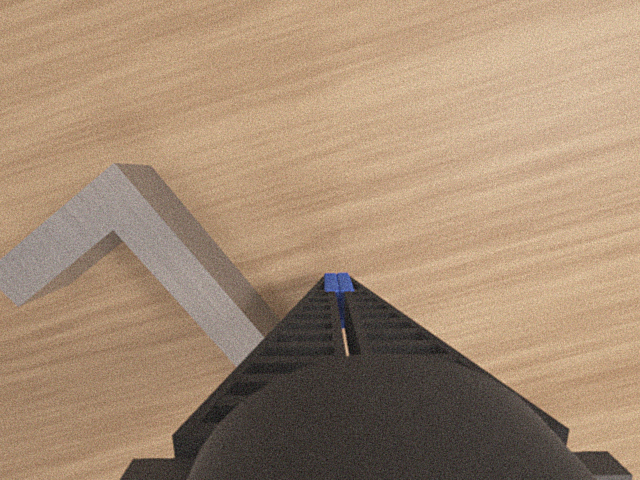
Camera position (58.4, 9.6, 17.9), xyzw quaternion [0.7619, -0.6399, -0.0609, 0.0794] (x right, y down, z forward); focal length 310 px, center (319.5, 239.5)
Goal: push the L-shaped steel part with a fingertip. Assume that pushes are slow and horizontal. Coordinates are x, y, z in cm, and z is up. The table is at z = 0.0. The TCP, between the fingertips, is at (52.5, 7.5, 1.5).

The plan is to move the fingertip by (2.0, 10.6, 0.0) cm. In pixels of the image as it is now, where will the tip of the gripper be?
(147, 222)

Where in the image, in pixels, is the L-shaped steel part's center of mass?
(184, 285)

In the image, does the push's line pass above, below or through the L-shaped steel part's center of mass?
Above it

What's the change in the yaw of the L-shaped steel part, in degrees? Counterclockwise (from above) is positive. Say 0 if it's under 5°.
11

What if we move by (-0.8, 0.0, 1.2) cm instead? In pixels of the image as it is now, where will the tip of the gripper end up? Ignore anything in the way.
(334, 311)
